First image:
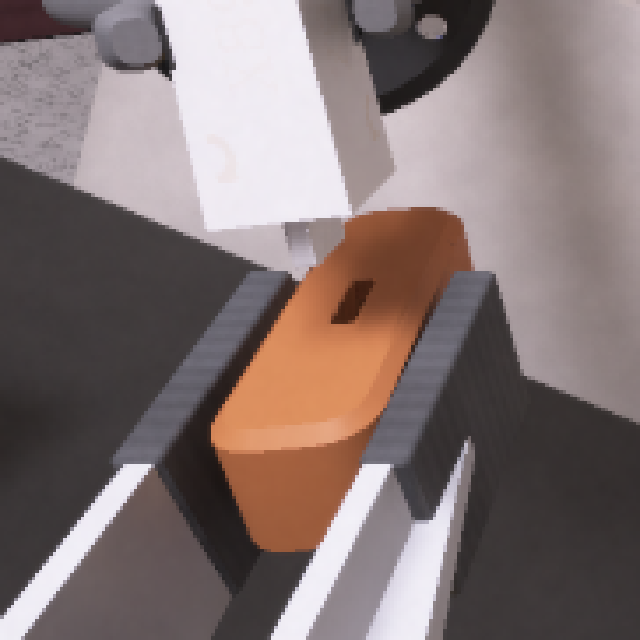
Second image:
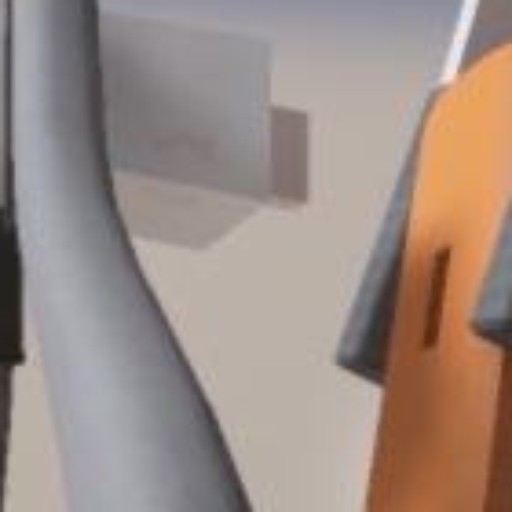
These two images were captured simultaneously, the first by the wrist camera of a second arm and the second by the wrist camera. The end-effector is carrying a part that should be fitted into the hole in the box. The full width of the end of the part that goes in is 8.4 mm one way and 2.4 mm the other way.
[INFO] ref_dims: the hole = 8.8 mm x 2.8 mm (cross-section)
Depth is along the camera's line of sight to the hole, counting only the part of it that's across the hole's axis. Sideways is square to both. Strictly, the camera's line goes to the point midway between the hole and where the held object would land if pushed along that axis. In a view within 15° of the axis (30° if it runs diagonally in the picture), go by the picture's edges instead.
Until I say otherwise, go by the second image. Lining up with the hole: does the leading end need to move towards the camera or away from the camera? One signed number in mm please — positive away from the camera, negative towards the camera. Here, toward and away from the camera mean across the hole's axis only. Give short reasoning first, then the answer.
The second image: leading end at [303, 161], hole at [434, 297]
The first image: leading end at [321, 252], hole at [352, 300]
Let g be the gap along the axis, d the offset away from the second image's camera, and s the offset downward in the second image
s ≈ -6.9 mm
In the second image it looks 13.7 mm out along the axis: 0.91 g + 0.4 d + 0.01 s = 13.7
In the first image it looks 6.0 mm out along the axis: 0.85 g - 0.4 d + 0.33 s = 6.0
Solving: g = 12.5 mm, d = 5.9 mm
Final answer: -5.9

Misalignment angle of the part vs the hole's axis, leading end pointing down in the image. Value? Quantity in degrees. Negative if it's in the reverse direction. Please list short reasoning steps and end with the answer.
Leading end at [303, 161]
10 mm back along its center line: [194, 140]
If it were straight, that would be at [195, 122]
The difference has a component of 17.9 px down in the image
At about 11.8 px/mm, that's 17.9 / 11.8 = 1.5 mm
Its back end leans asin(1.5 / 10) = 9° that way, so its leading end points up in the image
Final answer: -9

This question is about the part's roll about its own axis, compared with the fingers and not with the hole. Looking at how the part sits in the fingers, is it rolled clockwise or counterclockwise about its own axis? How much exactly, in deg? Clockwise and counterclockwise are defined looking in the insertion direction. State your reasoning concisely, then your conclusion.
Across its leading end, its midline runs from [303, 205] to [303, 119]
Square in the fingers, that would run from [309, 199] to [296, 126]
So it's rolled about 18° clockwise
Final answer: 18° clockwise

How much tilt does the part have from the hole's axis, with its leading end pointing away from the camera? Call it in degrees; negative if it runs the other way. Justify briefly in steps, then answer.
If it were straight, the part would be seen about 73° from end-on
It's seen about 66° from end-on
Its back end leans 73 - 66 = 7° towards the camera, so its leading end points away from the camera
Final answer: 7
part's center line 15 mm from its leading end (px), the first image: [288, 120]
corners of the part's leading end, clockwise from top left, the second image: [297, 123], [309, 114], [309, 201], [297, 209]
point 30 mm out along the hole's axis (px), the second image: [96, 174]
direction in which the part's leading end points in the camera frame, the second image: [0.96, 0.19, 0.21]
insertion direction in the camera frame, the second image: [0.93, 0.34, 0.09]
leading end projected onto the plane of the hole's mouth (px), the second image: [435, 210]
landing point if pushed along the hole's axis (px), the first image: [349, 343]

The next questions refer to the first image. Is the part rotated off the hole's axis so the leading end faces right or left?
left

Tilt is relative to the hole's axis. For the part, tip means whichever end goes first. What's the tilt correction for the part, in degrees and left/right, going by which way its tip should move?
3° right
